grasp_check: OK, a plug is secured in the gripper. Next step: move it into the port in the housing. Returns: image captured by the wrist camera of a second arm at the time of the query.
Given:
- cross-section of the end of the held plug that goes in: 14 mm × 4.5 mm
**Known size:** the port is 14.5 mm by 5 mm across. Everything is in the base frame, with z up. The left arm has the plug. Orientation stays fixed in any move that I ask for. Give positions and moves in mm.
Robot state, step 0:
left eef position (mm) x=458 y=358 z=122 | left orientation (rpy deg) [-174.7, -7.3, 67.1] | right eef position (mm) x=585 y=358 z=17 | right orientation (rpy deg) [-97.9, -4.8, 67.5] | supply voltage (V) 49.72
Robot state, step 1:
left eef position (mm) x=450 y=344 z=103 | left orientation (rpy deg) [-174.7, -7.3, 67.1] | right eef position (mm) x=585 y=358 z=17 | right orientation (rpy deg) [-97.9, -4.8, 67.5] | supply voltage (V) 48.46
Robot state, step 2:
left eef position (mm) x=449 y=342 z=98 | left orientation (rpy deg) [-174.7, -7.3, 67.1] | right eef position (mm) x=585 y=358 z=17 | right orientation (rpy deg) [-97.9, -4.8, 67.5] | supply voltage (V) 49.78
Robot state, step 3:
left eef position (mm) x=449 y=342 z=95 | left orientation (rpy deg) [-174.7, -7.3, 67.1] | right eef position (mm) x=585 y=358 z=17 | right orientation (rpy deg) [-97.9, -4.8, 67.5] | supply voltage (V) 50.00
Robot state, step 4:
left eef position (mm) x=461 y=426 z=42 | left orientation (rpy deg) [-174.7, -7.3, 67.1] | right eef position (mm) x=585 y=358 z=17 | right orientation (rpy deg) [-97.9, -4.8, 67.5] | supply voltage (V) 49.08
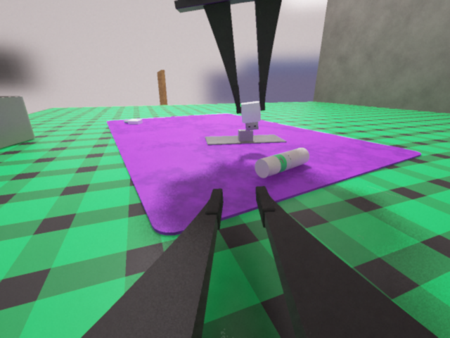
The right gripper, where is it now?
x=585 y=358 z=17
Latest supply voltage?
49.08 V
